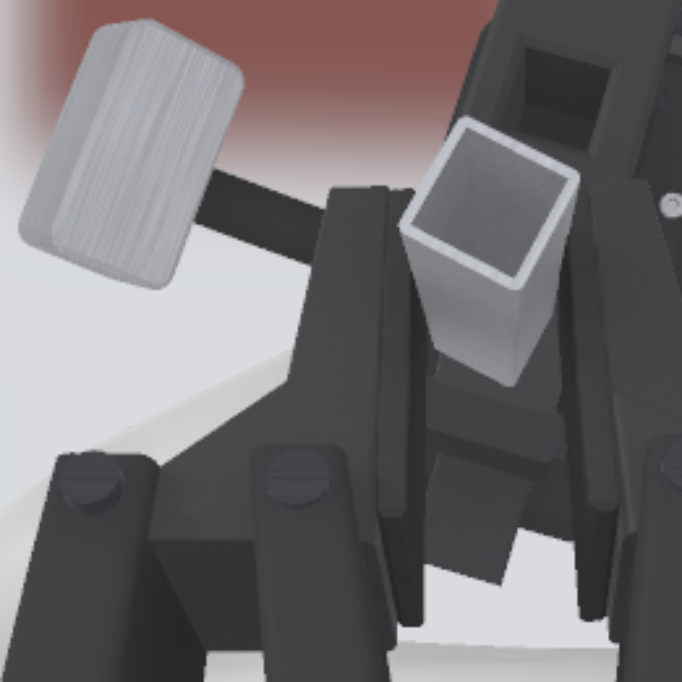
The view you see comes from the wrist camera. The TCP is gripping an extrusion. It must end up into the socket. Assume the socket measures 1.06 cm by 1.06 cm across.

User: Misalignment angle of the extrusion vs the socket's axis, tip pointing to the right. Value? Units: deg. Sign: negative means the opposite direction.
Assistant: -1
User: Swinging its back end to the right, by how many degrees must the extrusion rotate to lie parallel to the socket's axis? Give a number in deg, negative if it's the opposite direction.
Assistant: -1
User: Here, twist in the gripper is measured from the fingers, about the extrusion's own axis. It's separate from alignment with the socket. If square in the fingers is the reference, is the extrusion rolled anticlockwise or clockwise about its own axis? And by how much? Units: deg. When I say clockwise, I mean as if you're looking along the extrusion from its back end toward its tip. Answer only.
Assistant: 30 degrees clockwise
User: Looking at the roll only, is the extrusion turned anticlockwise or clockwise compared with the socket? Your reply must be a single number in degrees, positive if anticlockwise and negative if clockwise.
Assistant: -11
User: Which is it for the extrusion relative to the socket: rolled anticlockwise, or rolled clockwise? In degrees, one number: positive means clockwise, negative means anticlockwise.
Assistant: +11
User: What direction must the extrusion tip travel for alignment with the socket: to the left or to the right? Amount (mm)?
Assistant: 7.0 mm right
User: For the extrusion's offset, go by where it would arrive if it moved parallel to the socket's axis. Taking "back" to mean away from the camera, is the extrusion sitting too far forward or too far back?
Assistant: too far forward
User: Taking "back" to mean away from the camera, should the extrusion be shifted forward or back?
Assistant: back
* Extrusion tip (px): (493, 328)
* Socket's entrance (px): (556, 94)
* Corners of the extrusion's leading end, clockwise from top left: (474, 268), (554, 309), (512, 389), (431, 346)
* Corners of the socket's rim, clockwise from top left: (525, 42), (612, 66), (588, 148), (499, 123)
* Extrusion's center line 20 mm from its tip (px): (492, 287)
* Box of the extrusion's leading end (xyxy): [431, 268, 554, 389]
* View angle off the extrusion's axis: 11 degrees
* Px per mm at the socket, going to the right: 8.6
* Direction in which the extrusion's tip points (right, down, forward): [-0.02, 0.26, 0.97]
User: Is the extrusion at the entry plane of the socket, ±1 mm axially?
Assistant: Yes
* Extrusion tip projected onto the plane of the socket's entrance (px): (493, 329)
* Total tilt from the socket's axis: 1 degree
